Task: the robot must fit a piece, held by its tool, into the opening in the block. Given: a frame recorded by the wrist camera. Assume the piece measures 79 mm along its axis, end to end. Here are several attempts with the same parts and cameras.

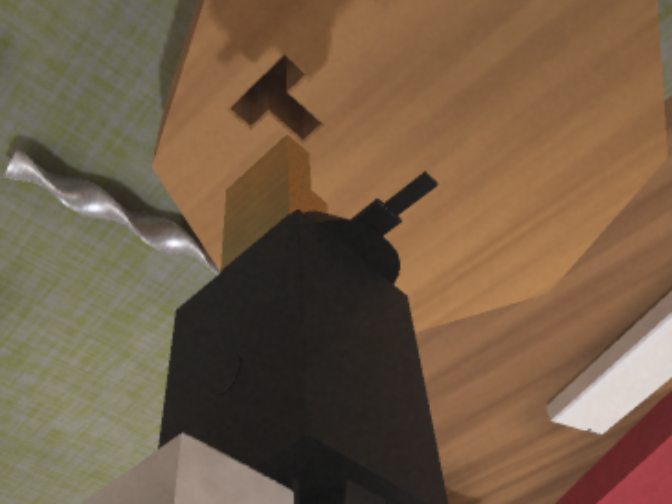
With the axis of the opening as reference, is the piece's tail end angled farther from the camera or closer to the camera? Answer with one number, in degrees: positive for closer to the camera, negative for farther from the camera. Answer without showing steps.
0
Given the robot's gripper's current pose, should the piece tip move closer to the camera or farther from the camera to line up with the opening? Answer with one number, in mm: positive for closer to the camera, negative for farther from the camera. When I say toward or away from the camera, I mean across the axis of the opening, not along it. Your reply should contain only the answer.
0.0
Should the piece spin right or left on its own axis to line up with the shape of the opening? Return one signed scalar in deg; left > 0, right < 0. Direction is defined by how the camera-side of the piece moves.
0
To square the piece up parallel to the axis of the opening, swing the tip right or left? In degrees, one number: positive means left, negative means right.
0
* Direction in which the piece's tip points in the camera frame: [-0.02, -0.71, 0.71]

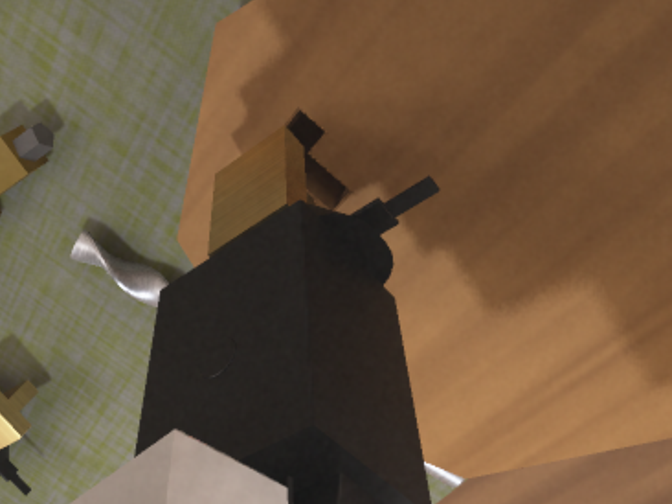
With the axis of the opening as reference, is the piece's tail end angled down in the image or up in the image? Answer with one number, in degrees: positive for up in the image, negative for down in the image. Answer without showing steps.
-12
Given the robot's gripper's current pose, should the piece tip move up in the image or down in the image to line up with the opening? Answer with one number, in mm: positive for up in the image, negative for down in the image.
-0.3
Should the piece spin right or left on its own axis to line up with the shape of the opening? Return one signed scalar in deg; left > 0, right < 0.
17
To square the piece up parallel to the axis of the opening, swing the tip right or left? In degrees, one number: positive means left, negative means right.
-18
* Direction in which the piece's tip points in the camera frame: [-0.02, -0.71, 0.71]

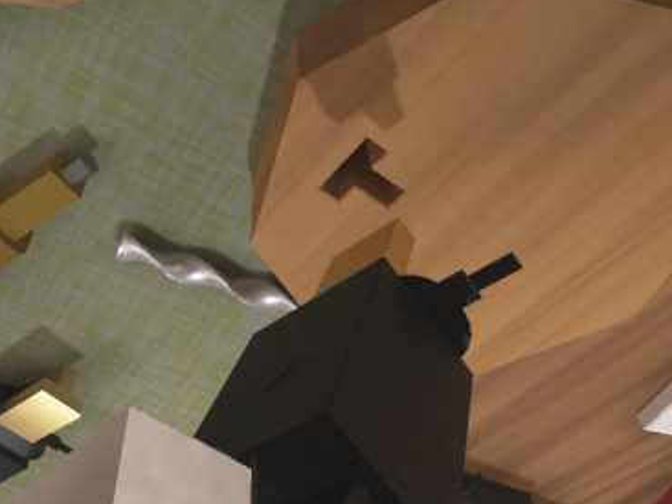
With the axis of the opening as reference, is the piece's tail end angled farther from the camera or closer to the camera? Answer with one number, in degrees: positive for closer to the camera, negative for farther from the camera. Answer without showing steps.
17
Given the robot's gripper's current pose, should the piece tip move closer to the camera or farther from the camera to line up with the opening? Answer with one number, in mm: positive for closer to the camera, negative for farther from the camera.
-2.1
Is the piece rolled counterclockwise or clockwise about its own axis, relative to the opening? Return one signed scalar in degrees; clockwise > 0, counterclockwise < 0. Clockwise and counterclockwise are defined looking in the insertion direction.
11
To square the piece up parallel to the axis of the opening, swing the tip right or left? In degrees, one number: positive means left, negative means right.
13
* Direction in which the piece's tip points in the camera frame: [0.26, -0.50, 0.82]

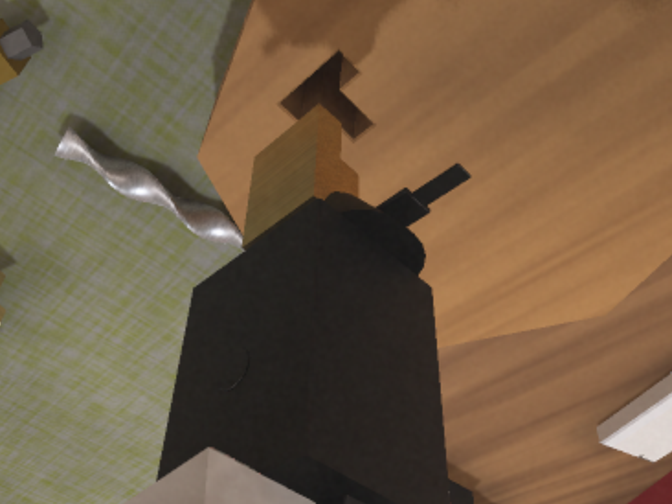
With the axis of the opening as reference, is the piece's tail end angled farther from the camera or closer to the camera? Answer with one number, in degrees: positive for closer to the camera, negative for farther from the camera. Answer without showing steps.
-4
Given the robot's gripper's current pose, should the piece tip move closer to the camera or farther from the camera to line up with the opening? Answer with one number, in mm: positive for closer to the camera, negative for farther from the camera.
-3.2
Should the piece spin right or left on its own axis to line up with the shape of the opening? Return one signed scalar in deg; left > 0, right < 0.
0
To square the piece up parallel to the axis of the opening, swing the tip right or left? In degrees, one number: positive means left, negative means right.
-2
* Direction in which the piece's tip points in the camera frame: [0.06, -0.77, 0.63]
